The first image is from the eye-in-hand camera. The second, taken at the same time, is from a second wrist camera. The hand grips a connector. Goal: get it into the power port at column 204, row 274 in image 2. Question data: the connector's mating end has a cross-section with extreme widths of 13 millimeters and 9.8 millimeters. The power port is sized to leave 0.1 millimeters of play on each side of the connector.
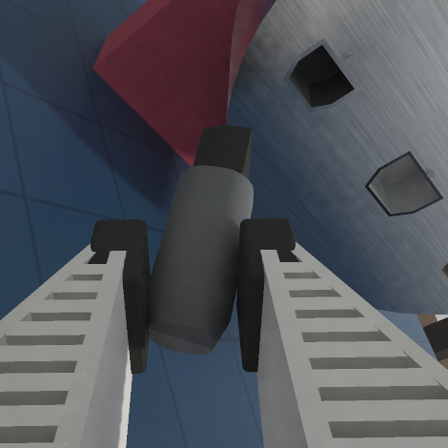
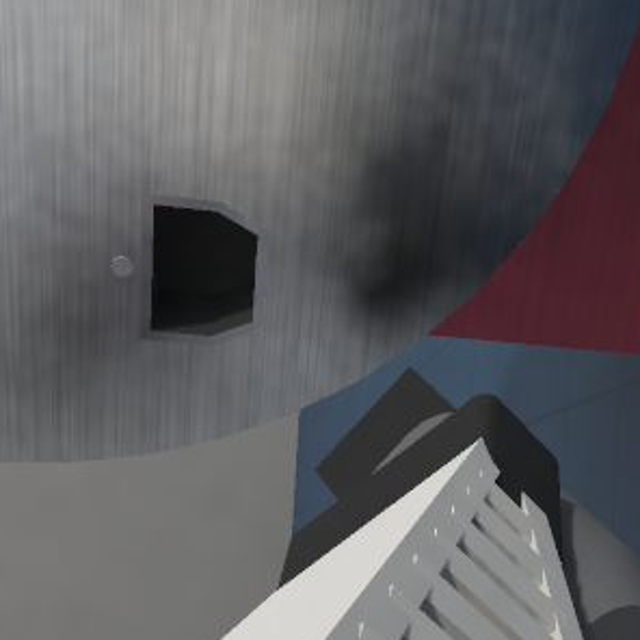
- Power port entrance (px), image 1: (319, 80)
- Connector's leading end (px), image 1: (227, 146)
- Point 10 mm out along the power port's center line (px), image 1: (323, 102)
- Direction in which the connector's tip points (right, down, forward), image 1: [0.19, -0.81, 0.56]
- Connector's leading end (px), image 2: (395, 446)
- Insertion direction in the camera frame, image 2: [-0.18, -0.51, 0.84]
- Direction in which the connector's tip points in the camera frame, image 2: [-0.45, -0.42, 0.79]
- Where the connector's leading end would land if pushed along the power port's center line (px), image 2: (382, 364)
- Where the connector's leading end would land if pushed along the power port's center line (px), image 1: (230, 101)

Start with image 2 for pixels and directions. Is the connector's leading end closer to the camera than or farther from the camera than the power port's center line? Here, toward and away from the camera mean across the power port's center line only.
Farther

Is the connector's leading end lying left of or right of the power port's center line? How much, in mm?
Right, 17.8 mm

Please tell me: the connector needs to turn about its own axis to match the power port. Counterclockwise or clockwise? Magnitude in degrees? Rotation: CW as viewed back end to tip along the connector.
Counterclockwise, 40 degrees

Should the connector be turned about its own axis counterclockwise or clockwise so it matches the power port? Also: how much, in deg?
Counterclockwise, 40 degrees

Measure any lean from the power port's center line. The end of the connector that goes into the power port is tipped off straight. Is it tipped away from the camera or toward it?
away

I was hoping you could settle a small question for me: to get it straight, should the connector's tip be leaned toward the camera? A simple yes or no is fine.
Yes

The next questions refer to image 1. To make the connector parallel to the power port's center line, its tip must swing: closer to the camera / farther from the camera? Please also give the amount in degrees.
Farther, 13 degrees
